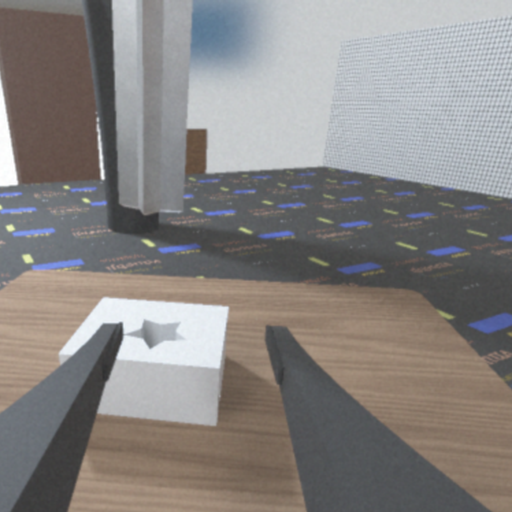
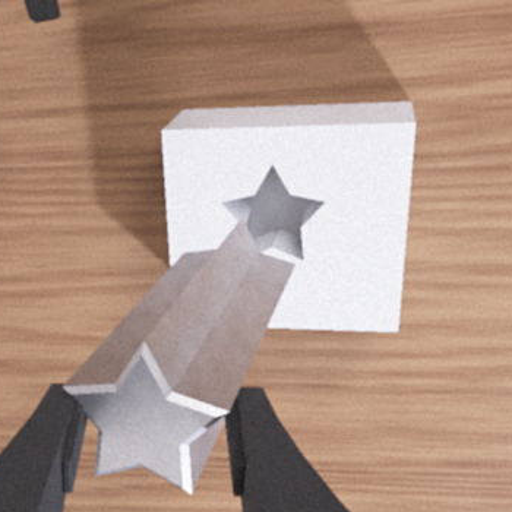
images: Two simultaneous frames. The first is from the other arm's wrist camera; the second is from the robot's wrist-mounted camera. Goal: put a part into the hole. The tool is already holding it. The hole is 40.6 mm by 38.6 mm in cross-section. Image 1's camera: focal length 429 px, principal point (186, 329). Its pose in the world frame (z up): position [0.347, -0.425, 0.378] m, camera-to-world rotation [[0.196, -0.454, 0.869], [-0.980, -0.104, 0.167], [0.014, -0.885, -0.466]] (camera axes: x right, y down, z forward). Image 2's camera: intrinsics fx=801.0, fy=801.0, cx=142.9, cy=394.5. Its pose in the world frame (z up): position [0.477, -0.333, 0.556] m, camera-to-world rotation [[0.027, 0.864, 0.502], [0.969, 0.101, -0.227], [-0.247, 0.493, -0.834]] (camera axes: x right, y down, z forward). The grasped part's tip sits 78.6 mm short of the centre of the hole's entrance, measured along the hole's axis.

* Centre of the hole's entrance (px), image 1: (157, 332)
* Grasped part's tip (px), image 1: (153, 206)
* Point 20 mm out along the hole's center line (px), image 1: (156, 303)
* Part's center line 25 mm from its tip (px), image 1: (154, 155)
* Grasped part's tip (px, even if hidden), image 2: (238, 274)
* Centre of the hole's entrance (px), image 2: (272, 218)
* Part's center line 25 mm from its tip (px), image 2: (221, 301)
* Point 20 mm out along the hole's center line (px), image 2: (266, 235)
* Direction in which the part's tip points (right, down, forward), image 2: [0.30, -0.43, 0.85]
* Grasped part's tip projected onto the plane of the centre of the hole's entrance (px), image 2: (268, 199)
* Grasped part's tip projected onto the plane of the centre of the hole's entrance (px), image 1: (156, 338)

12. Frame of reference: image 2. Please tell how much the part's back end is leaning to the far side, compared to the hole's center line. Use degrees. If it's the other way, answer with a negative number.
-3

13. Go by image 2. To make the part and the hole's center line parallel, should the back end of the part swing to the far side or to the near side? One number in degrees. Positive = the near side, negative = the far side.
-3

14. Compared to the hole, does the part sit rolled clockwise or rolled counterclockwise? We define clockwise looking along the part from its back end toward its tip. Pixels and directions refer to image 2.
Clockwise

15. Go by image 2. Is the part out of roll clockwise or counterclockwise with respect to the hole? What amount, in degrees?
4° clockwise

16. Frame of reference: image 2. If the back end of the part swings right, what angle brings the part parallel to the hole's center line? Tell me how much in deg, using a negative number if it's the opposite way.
4

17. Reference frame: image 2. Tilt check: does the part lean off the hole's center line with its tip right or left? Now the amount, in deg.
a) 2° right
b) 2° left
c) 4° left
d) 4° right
d

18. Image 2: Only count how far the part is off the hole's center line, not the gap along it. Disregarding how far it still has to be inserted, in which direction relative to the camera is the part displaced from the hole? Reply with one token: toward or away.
toward

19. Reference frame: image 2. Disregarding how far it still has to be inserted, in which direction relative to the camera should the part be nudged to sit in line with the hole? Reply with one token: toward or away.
away
